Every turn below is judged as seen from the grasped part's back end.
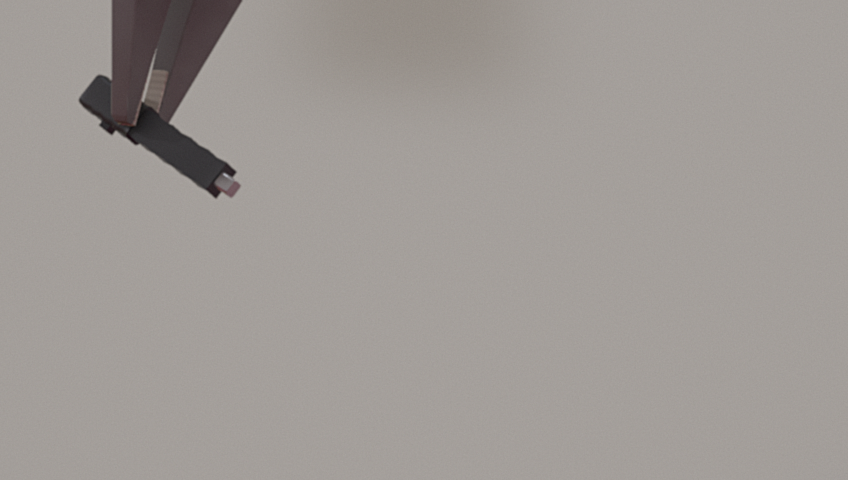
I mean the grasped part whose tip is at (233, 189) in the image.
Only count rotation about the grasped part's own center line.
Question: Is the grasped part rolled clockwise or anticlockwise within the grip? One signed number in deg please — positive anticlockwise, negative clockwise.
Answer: 5
